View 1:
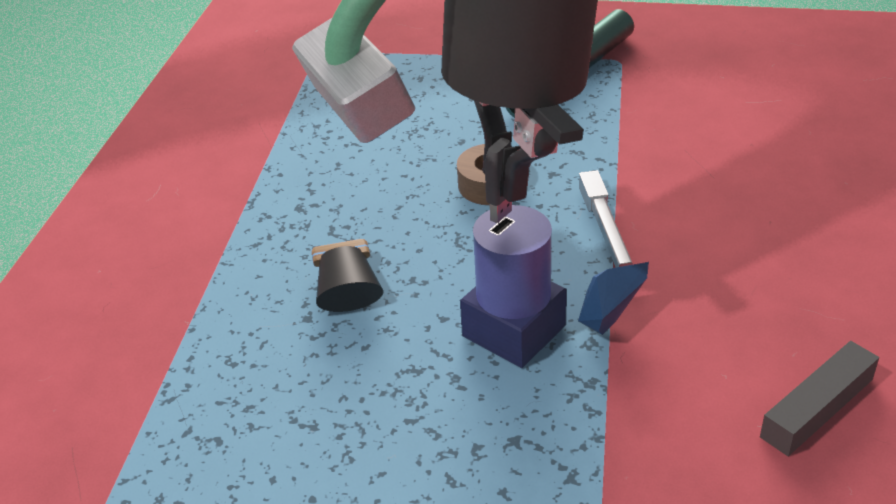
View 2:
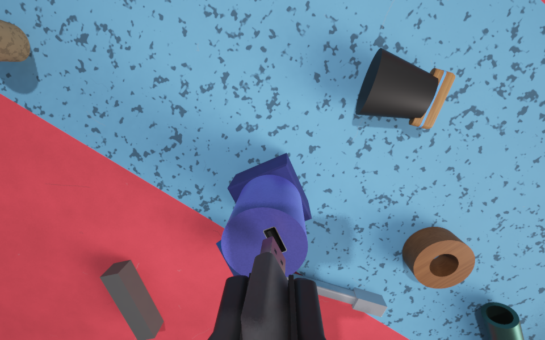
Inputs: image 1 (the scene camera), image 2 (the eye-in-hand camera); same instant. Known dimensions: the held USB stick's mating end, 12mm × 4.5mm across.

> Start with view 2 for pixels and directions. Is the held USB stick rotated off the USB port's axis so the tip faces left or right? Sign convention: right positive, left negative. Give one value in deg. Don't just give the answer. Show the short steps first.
Tip at (274, 249)
30 mm back along its center line: (266, 315)
If it were straight, that would be at (269, 317)
The difference has a component of 2.9 px left
At about 3.62 px/mm, that's 2.9 / 3.62 = 0.8 mm
Its tail end leans asin(0.8 / 30) = 2° that way, so its tip points right
Answer: 2
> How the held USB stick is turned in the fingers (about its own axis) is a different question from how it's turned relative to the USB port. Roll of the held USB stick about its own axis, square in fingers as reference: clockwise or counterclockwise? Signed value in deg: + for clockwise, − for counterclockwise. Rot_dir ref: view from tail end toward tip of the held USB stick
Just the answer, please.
-28
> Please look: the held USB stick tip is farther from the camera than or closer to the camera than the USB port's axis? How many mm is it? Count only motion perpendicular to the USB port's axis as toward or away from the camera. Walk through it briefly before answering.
View 2: tip at (274, 249), USB port at (275, 240)
View 1: tip at (501, 215), USB port at (502, 226)
Let g be the gap along the axis, d the offset away from view 2's camera, and s the offset to the right in view 2
s ≈ -0.1 mm
In view 2 it looks 3.4 mm out along the axis: 0.57 g + 0.82 d = 3.4
In view 1 it looks -0.2 mm across the axis (right is positive): 0.91 d - 0.41 s = -0.2
Solving: g = 6.3 mm, d = -0.3 mm
Answer: Closer, 0.3 mm
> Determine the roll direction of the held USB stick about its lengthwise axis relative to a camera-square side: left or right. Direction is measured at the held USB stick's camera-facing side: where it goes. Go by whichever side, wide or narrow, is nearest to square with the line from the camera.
Left
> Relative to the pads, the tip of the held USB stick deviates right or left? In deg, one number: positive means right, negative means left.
3
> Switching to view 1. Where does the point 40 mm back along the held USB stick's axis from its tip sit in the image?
(499, 147)
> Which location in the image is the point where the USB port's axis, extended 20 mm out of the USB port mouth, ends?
(501, 192)
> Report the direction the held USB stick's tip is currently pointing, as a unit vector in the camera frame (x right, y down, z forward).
[0.06, 0.74, 0.67]
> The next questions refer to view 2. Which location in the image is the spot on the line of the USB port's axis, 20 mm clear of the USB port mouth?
(272, 275)
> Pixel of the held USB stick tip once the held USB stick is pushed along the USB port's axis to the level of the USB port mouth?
(275, 240)
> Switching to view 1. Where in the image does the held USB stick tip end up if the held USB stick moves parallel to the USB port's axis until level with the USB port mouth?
(501, 226)
